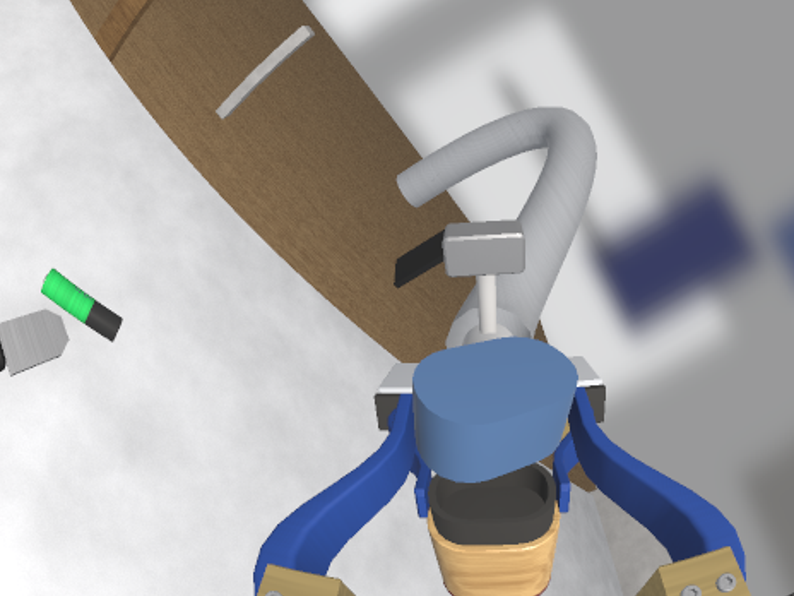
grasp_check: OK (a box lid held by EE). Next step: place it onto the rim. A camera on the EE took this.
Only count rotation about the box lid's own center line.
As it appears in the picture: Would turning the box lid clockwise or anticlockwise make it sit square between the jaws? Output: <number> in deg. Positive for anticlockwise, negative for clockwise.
-26
